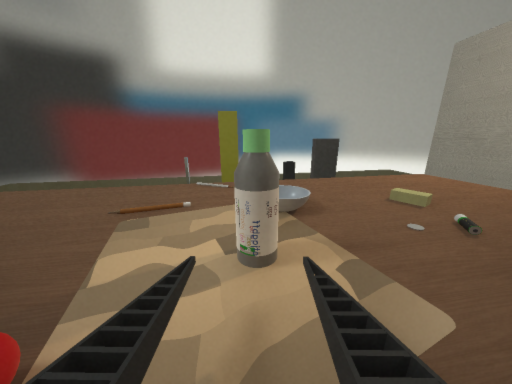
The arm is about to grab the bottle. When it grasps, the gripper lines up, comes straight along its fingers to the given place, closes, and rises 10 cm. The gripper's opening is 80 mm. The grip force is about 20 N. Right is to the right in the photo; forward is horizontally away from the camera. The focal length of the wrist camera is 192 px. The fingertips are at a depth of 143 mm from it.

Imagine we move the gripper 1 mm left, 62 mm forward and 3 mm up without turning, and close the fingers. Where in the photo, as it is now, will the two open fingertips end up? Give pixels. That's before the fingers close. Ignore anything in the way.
(212, 220) and (288, 220)

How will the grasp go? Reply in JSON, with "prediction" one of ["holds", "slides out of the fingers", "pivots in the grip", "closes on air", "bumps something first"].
{"prediction": "slides out of the fingers"}

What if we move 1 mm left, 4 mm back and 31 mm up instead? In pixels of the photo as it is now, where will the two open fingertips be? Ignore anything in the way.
(187, 223) and (305, 223)

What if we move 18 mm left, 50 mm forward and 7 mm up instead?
(191, 222) and (272, 222)

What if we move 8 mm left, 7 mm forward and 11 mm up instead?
(186, 240) and (290, 240)

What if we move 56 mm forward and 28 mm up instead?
(210, 200) and (291, 200)
